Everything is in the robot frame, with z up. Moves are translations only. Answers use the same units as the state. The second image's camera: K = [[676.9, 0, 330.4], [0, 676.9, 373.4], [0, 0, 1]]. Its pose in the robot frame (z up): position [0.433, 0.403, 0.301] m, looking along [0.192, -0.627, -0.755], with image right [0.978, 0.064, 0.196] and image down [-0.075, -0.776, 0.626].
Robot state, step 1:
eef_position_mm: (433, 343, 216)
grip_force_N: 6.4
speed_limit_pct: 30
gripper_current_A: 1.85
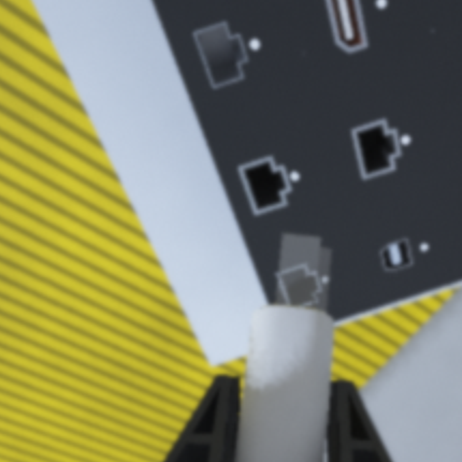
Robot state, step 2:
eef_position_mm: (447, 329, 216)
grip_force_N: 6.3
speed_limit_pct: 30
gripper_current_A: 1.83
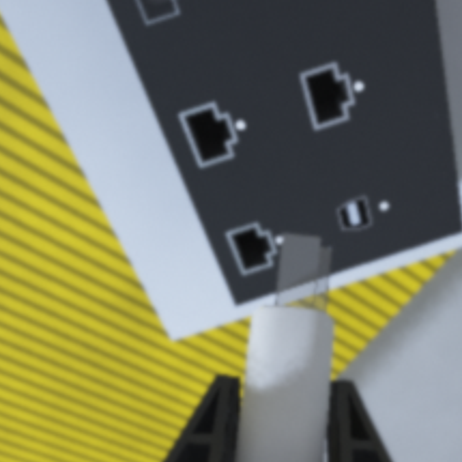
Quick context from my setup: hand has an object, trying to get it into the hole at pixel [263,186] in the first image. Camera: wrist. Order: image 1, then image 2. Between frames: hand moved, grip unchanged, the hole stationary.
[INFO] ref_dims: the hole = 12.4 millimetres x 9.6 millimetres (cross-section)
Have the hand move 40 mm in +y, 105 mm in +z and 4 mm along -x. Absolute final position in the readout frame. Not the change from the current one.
(443, 369, 321)
